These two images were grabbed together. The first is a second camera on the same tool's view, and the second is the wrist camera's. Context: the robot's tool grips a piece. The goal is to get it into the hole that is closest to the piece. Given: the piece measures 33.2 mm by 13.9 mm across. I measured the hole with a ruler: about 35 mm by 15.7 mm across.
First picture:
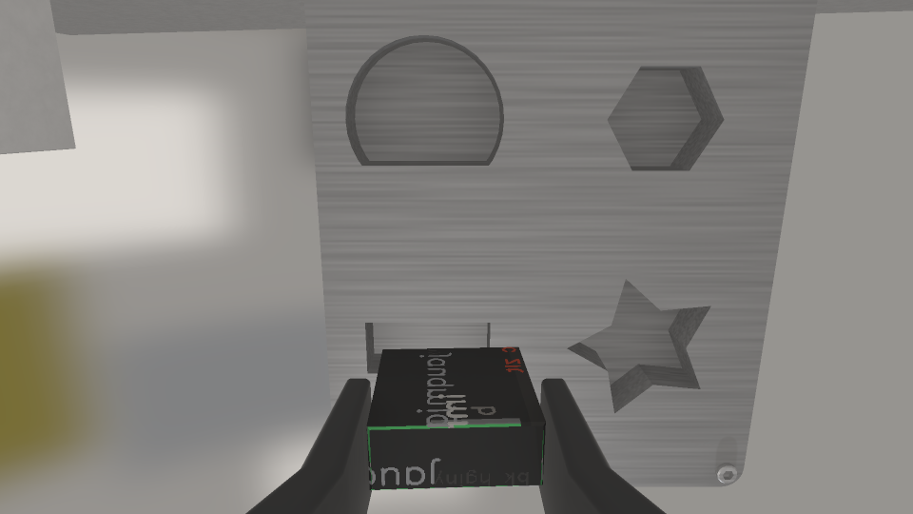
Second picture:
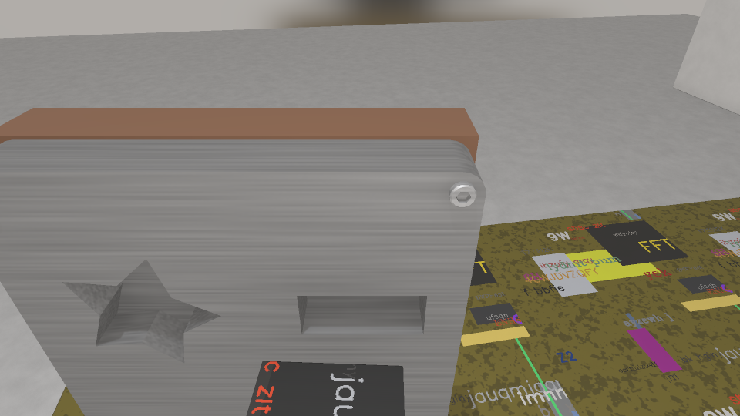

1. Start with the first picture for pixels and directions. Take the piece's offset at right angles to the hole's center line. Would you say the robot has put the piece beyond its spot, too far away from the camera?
No
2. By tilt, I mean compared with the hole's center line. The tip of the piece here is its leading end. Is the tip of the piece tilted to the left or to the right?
The tip is tilted to the left.
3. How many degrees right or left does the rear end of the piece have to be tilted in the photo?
2° left.
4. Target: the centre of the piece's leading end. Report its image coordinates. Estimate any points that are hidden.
[451, 373]
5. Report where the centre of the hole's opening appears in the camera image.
[428, 348]
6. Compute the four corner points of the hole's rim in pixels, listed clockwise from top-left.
[365, 322], [490, 322], [489, 373], [367, 373]
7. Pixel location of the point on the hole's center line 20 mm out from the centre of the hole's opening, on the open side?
[423, 383]
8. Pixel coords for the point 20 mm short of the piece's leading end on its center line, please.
[454, 418]
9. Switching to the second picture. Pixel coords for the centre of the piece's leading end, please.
[333, 380]
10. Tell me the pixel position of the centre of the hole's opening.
[362, 315]
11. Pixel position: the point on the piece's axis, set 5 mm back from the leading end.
[331, 398]
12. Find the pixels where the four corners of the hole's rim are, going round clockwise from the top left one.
[296, 295], [427, 295], [423, 334], [301, 334]
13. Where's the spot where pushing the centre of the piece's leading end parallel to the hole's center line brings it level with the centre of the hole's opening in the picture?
[338, 321]
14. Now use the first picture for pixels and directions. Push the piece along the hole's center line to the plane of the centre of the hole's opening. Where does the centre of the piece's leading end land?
[451, 341]
